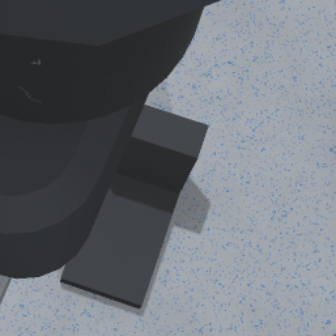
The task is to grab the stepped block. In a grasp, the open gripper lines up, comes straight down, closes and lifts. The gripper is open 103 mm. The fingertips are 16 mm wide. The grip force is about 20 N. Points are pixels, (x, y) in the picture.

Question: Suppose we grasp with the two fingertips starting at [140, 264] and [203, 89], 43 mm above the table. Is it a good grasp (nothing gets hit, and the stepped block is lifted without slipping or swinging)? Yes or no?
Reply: Yes
